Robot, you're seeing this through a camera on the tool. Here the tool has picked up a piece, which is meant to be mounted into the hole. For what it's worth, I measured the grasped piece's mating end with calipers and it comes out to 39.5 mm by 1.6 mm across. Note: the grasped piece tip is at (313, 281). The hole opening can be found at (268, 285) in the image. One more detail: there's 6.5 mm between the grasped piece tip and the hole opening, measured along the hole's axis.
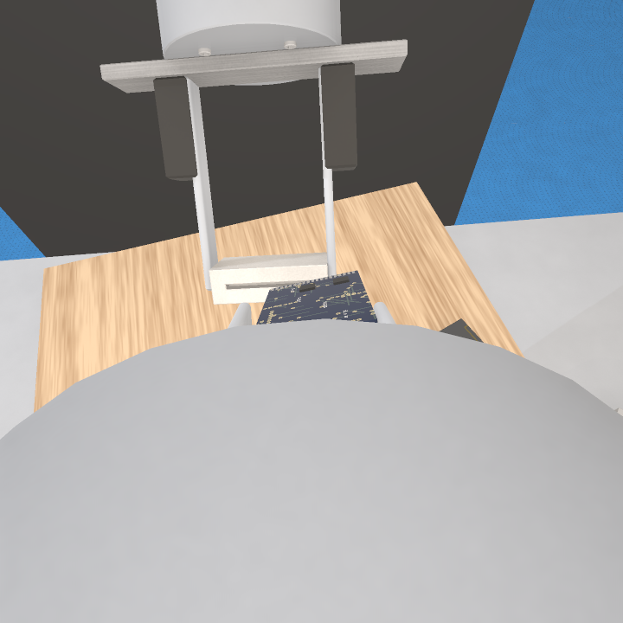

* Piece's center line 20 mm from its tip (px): (313, 294)
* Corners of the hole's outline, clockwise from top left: (225, 284), (312, 280), (312, 285), (226, 289)
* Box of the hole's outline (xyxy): [225, 280, 312, 289]
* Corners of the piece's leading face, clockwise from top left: (270, 288), (357, 270), (357, 273), (271, 292)
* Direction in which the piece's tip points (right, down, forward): [0.01, -0.33, 0.95]
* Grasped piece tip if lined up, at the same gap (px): (266, 289)
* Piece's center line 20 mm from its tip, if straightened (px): (311, 294)
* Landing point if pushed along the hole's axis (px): (314, 277)

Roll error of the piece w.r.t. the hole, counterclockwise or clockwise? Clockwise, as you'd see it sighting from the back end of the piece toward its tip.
Counterclockwise

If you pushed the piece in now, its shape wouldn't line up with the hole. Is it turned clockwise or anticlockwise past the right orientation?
It's turned anticlockwise past it.

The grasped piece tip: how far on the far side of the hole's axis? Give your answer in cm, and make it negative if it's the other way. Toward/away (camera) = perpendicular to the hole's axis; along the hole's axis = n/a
-1.06

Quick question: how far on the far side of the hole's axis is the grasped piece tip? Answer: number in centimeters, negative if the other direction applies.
-1.06

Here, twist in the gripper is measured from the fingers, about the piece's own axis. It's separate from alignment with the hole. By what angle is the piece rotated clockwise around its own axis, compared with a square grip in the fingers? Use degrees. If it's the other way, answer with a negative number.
-13

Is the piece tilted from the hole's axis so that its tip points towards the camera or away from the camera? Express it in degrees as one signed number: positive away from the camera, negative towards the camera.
1

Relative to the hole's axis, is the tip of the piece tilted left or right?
Left

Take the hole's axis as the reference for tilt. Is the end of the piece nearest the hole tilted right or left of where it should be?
left
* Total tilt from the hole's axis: 2°
